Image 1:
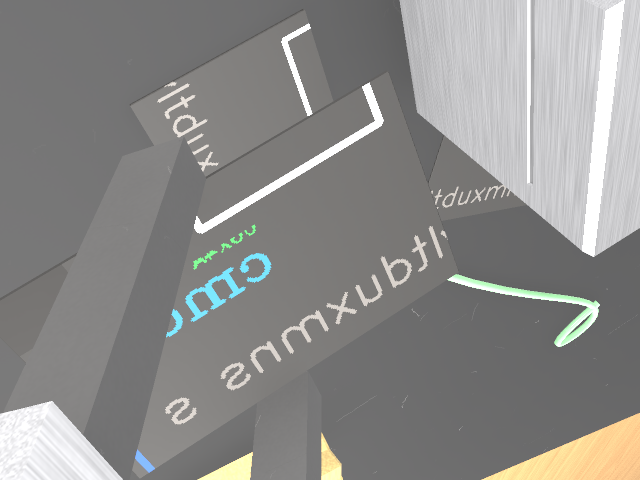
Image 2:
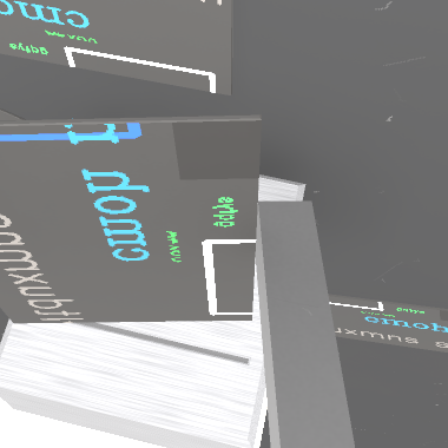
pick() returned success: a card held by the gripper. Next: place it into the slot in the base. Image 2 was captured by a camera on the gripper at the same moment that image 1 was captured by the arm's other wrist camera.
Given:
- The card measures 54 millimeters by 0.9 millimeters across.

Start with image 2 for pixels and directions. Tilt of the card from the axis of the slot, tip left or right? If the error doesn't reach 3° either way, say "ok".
ok

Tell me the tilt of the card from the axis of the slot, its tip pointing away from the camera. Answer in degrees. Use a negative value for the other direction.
-1

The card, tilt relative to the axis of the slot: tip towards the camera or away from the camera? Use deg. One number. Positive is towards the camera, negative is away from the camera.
1

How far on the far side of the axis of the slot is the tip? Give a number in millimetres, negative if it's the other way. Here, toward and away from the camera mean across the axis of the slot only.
-4.5

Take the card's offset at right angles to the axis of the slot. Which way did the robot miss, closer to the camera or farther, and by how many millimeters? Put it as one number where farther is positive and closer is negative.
-4.5 mm

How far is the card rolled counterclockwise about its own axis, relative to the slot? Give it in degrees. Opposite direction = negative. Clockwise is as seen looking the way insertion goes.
13

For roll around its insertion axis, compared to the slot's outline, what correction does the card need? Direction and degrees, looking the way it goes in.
Clockwise 13°
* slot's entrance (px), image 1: (530, 100)
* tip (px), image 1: (427, 181)
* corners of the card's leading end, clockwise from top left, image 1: (389, 76), (391, 77), (458, 267), (456, 265)
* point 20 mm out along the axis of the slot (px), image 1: (457, 142)
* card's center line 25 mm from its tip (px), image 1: (328, 242)
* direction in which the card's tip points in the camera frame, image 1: [0.84, -0.52, 0.13]
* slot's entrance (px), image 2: (147, 336)
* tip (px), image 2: (132, 320)
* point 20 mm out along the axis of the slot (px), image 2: (142, 314)
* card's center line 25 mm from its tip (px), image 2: (117, 282)
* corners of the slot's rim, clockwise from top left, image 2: (53, 312), (245, 357), (244, 362), (52, 316)
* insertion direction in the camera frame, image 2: [0.00, 0.47, 0.88]
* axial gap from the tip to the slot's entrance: 31.7 mm
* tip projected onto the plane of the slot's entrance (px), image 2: (141, 355)
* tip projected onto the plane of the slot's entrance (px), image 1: (546, 112)

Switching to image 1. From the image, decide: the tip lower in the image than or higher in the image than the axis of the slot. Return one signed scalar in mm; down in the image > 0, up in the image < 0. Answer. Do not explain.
4.0

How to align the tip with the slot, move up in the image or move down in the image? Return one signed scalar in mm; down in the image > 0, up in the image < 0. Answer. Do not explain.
-4.0

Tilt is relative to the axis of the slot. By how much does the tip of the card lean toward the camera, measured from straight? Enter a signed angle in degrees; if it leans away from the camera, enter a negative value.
2°
